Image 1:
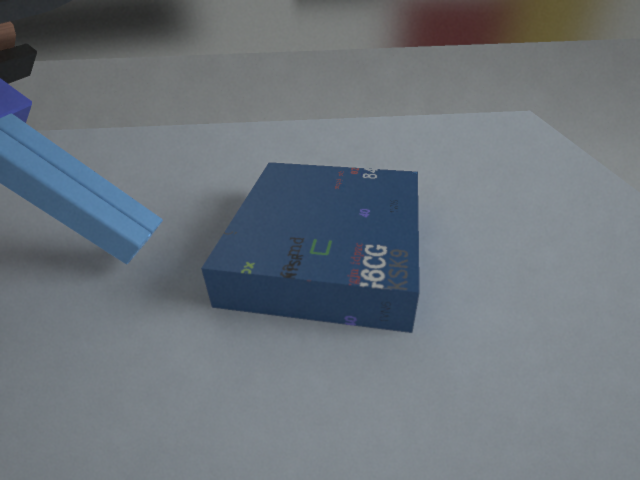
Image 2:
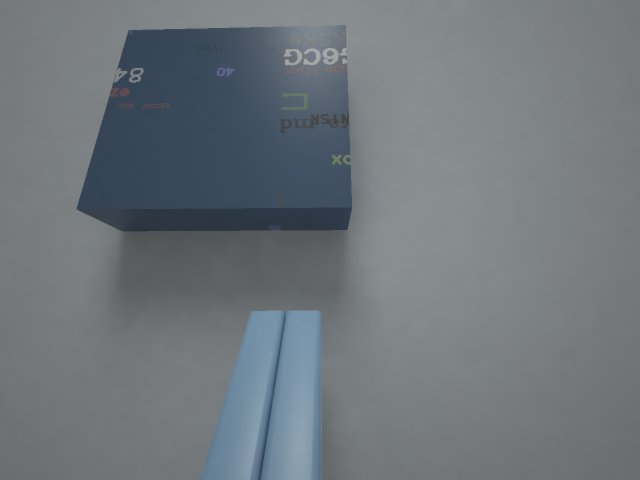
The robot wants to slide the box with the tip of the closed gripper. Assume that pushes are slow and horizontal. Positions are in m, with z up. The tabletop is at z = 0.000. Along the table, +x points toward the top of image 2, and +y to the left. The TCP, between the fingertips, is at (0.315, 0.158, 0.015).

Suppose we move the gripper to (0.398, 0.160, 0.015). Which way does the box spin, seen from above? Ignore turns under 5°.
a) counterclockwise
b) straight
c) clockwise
a

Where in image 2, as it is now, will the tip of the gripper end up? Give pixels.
(292, 109)

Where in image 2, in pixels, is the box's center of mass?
(234, 127)

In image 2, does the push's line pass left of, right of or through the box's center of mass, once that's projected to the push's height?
Right of it
